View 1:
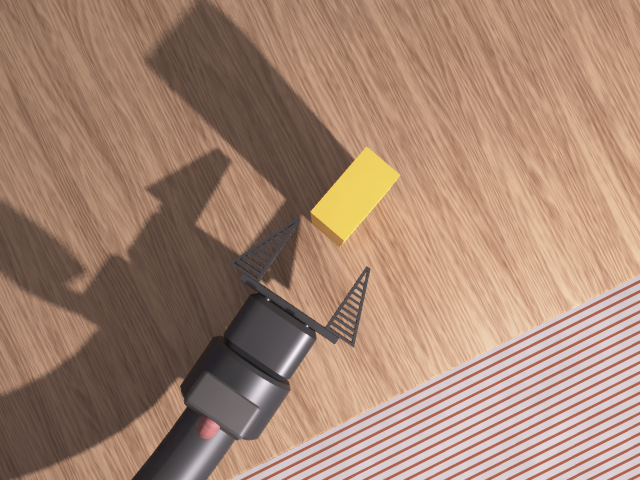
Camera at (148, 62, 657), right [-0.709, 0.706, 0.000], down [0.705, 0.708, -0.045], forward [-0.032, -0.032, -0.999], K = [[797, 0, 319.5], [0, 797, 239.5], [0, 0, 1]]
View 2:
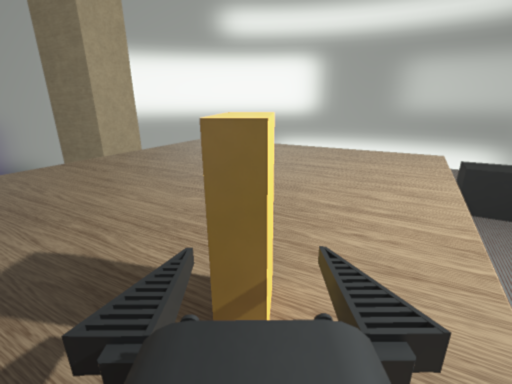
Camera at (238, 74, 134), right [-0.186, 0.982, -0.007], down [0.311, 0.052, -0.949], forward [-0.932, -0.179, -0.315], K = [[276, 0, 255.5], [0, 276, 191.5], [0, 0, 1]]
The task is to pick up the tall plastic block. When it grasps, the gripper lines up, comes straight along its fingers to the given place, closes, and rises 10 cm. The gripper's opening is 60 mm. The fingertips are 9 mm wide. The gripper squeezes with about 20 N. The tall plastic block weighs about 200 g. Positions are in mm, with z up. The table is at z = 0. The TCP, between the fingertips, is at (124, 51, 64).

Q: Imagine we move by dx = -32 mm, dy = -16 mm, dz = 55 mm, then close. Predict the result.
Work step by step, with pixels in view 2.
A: Open fingertips: (181, 132) and (293, 131)
Their height above the table: 118 mm
Way in: clear.
The fingers overlap it by 31 mm from their tips.
Width at the pads: 32 mm
Once gripped, the pads press on it head-on.
Weight: about 200 g
Center of mass: (245, 225)
The pads can hold that.
Answer: It's held firmly, and lifts cleanly.

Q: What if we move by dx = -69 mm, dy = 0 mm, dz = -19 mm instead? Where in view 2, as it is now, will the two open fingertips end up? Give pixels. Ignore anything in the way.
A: (232, 229) and (314, 228)

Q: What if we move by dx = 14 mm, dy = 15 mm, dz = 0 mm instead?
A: (214, 276) and (356, 274)

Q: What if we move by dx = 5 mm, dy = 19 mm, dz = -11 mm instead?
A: (229, 286) and (358, 285)

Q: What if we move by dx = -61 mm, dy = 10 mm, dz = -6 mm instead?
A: (243, 217) and (330, 216)
